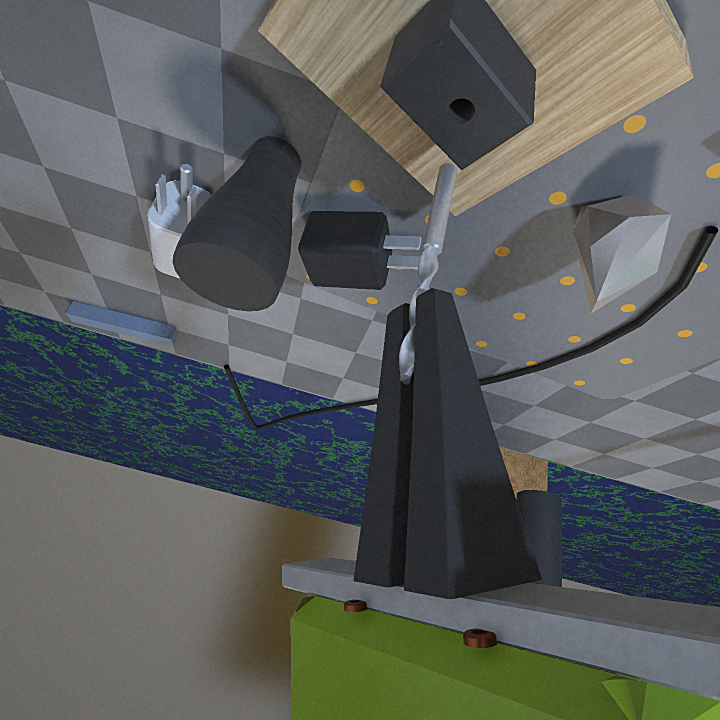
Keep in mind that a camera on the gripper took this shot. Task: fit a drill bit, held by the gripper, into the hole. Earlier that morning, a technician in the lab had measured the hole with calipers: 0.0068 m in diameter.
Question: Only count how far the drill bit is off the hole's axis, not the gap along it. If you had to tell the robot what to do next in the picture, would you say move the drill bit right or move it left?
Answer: I'd say move it right.

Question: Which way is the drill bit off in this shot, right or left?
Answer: It's off to the left.

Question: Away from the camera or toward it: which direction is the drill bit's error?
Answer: Away from the camera.

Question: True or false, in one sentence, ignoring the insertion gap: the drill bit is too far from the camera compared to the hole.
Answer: True, it is too far from the camera.

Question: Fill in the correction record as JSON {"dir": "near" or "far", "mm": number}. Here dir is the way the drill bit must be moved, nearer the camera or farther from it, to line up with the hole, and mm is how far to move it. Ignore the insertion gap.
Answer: {"dir": "near", "mm": 12.3}

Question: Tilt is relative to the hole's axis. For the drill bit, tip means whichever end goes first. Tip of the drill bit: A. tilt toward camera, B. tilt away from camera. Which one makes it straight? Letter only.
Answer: B
